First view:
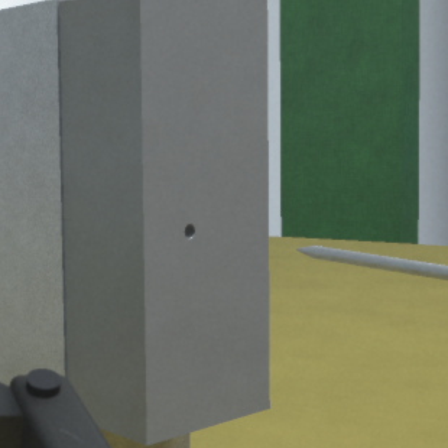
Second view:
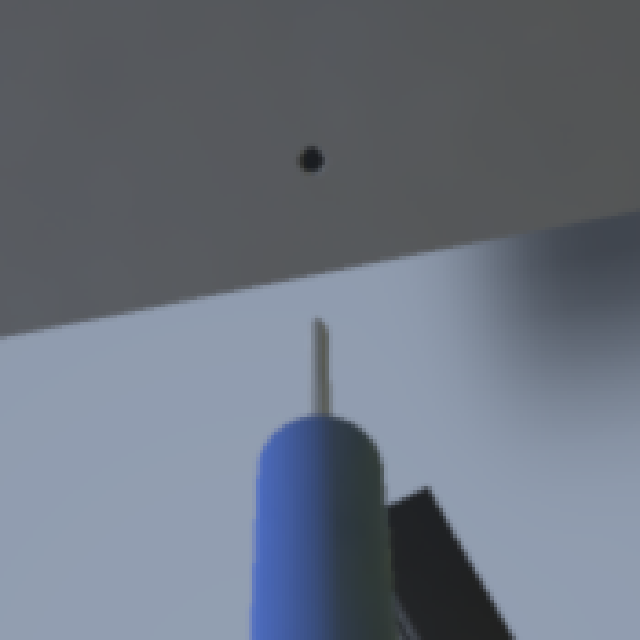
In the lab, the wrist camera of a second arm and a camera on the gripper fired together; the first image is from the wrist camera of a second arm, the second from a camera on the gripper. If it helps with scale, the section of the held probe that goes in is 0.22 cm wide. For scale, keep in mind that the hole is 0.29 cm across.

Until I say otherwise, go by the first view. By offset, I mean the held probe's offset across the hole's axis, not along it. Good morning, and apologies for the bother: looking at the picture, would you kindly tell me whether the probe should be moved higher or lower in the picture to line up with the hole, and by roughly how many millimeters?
Higher, by 1 mm
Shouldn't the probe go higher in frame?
Yes
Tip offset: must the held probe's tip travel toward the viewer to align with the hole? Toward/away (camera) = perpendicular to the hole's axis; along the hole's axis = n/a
No
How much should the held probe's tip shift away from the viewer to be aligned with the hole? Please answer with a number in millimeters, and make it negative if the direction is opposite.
7
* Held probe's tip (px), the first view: (297, 249)
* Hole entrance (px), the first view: (189, 231)
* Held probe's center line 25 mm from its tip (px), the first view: (439, 271)
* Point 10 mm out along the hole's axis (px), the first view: (229, 235)
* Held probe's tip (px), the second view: (317, 318)
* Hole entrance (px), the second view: (312, 161)
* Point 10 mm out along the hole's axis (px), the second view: (309, 189)
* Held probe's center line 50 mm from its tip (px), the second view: (322, 561)
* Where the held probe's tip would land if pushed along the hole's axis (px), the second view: (325, 217)
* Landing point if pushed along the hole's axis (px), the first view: (167, 234)
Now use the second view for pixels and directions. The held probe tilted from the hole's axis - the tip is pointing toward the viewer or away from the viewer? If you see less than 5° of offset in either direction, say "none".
none
